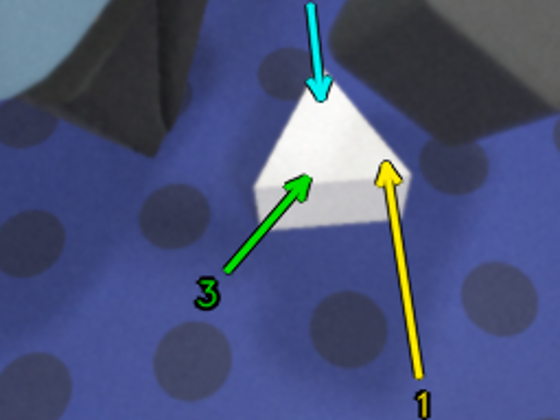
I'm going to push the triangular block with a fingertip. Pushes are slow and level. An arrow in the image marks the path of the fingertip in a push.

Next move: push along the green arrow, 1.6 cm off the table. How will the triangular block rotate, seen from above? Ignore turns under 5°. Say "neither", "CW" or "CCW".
CW
